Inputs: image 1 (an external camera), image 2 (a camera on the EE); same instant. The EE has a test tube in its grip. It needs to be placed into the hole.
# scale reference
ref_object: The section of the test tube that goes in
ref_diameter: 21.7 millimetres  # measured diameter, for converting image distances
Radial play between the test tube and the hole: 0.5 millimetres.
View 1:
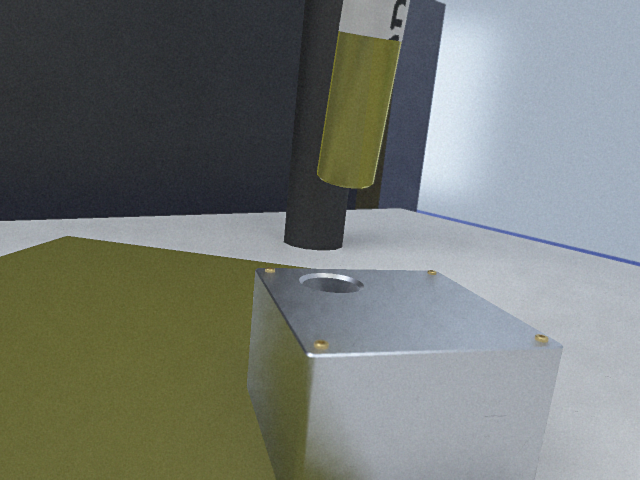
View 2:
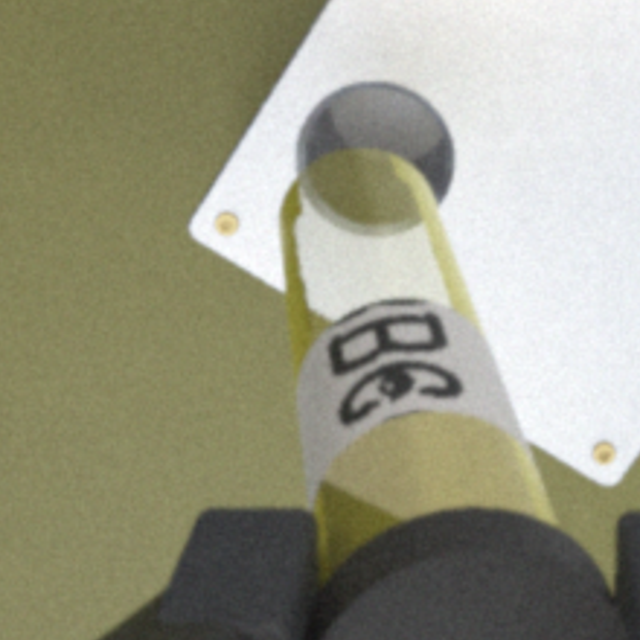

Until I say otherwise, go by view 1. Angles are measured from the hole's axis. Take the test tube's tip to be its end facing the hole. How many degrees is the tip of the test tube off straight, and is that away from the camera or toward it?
10°, away from the camera
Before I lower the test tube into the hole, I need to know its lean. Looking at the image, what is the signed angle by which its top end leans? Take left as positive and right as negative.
-4°
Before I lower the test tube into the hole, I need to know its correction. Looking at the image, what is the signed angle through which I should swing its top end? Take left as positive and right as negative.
4°
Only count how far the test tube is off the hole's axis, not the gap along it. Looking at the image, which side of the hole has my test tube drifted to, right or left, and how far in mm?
Right, 0.8 mm
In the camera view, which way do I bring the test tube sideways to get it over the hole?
To the left
